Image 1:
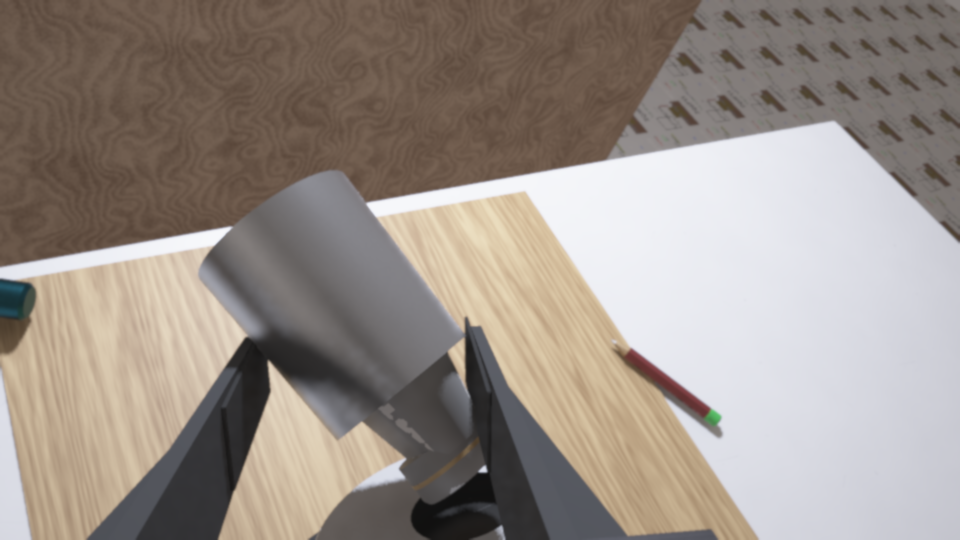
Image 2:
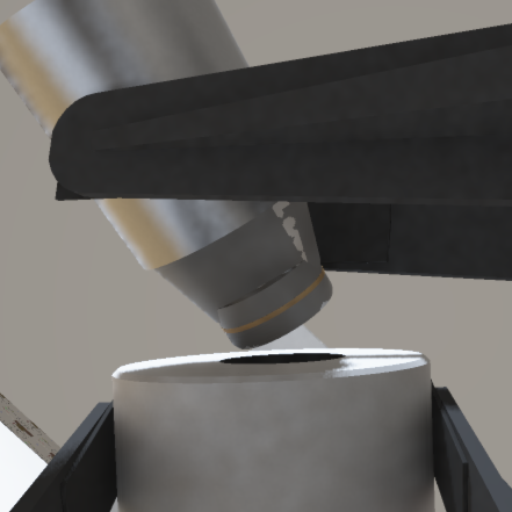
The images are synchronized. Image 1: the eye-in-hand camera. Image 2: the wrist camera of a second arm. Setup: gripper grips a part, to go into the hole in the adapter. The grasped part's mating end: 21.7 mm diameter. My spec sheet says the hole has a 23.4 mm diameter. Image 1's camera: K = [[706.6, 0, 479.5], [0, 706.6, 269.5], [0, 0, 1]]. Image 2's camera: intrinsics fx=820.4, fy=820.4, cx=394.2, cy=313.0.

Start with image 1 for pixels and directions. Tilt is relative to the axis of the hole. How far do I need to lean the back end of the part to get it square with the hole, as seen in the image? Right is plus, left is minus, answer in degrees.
25°
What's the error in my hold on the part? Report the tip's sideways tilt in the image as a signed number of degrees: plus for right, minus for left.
25°
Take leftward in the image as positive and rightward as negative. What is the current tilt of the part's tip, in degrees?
-25°
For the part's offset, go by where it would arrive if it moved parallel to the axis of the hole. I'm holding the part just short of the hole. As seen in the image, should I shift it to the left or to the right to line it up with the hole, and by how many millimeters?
To the left, 2.2 mm
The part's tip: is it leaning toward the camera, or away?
toward
